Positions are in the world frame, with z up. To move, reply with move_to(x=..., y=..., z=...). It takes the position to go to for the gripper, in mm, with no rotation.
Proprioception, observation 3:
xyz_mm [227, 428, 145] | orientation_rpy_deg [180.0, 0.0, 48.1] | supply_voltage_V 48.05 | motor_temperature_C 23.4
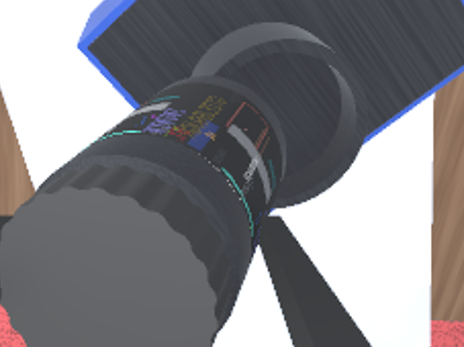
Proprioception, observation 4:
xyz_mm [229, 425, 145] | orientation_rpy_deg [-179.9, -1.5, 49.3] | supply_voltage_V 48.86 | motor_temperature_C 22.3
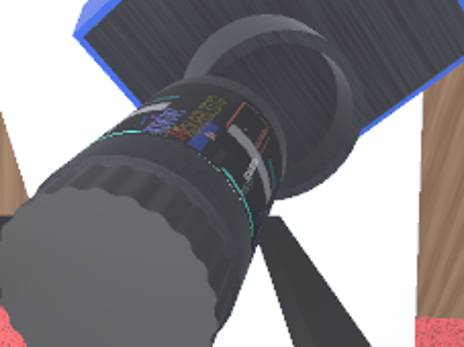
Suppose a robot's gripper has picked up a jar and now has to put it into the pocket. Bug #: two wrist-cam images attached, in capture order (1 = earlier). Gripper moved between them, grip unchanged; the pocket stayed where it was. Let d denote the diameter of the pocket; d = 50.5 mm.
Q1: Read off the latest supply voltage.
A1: 48.86 V
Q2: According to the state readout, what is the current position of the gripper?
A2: [229, 425, 145]
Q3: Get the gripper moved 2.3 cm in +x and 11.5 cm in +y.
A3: move_to(x=252, y=540, z=145)
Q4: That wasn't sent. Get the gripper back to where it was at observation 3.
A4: move_to(x=227, y=428, z=145)
